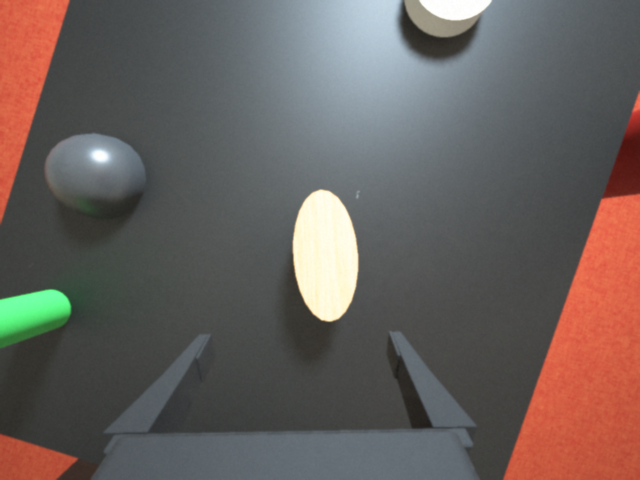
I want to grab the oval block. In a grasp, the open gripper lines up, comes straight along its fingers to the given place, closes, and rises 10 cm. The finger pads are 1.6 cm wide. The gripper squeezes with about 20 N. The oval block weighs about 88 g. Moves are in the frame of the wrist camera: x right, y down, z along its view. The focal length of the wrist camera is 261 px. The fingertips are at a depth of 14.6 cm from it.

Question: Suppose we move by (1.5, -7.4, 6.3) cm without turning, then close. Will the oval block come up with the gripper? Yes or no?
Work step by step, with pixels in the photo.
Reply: Open fingertips: (264, 221) and (385, 219)
Their height above the table: 2.8 cm
Way in: clear.
The fingers overlap it by 1.5 cm from their tips.
Width at the pads: 4.5 cm
Once gripped, the pads press on it about 10° from head-on.
Weight: about 88 g
Center of mass: (324, 254)
The pads can hold that.
Answer: Yes

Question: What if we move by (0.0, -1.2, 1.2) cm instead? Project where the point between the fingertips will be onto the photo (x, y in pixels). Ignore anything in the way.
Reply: (302, 316)

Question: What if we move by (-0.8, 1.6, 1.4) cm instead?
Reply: (289, 361)
